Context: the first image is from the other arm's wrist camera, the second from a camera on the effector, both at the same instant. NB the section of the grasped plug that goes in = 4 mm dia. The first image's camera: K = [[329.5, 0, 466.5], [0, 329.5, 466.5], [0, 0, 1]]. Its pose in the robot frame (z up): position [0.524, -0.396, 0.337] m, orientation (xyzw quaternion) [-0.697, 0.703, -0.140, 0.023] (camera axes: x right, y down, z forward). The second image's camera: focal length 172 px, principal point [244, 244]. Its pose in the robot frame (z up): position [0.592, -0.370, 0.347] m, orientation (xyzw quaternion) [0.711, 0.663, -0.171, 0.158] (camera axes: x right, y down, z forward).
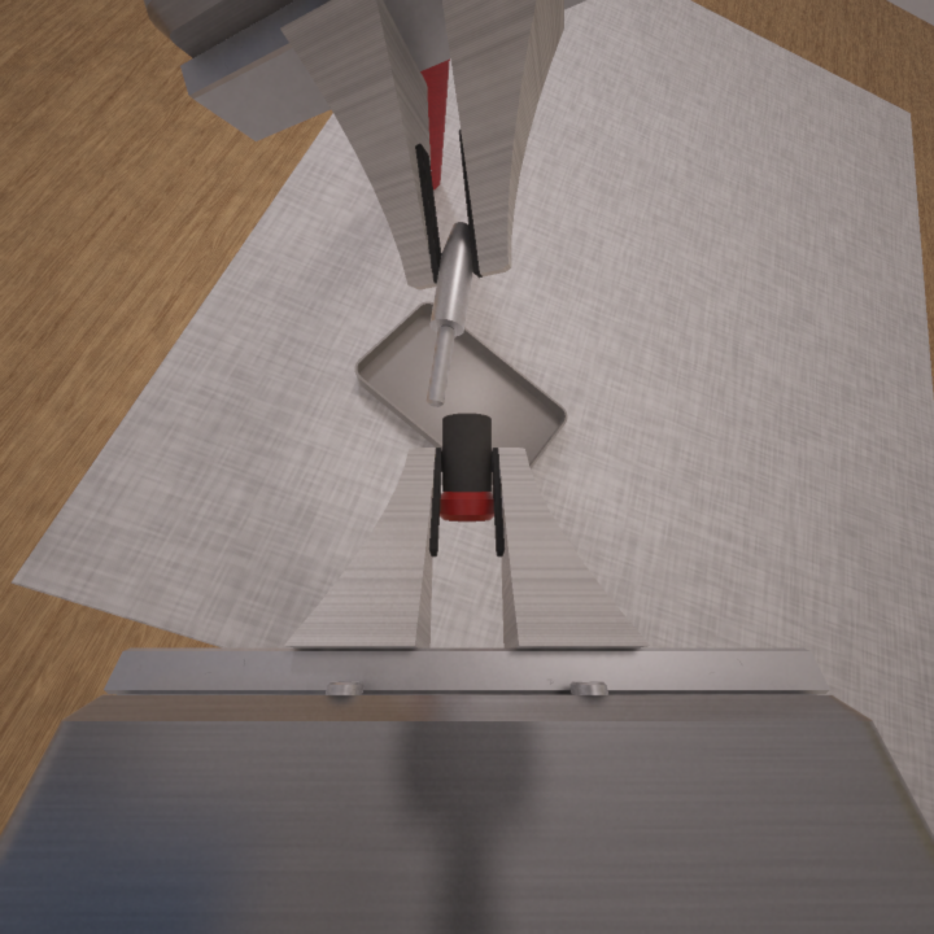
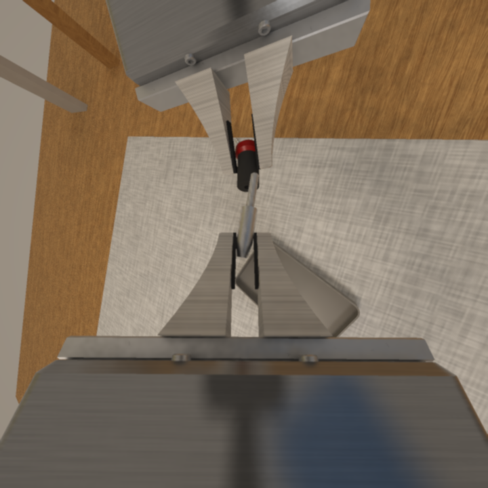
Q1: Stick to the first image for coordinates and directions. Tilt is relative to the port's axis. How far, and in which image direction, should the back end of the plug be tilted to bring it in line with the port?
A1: 9° to the left

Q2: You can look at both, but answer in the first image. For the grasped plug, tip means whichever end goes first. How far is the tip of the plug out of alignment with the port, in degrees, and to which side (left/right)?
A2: 9 degrees, left

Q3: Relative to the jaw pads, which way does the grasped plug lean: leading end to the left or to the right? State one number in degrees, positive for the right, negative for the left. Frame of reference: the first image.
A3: -9

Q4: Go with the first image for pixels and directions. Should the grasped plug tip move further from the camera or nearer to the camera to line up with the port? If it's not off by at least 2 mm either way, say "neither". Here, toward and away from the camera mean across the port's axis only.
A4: Further

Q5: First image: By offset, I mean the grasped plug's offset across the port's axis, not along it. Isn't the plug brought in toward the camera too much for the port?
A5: Yes

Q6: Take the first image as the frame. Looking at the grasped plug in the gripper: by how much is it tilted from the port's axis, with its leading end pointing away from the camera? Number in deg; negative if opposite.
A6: 0
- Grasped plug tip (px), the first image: [434, 405]
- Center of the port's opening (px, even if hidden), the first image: [467, 418]
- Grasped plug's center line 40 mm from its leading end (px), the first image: [461, 237]
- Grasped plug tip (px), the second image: [255, 174]
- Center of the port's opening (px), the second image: [248, 187]
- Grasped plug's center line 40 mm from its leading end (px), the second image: [242, 253]
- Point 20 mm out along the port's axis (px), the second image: [247, 220]
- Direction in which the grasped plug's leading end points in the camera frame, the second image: [0.15, -0.98, 0.12]
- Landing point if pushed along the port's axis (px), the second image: [255, 173]
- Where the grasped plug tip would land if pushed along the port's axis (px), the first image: [434, 406]
